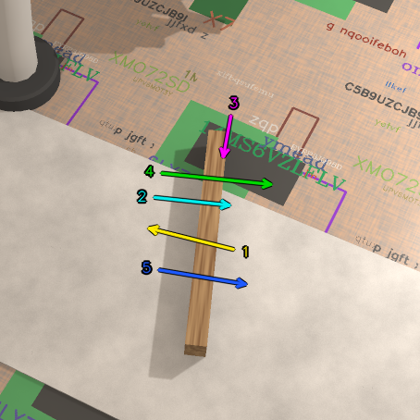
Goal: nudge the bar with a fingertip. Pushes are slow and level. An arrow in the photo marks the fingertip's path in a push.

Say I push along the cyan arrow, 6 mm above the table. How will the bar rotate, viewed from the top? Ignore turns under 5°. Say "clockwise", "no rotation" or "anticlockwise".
clockwise
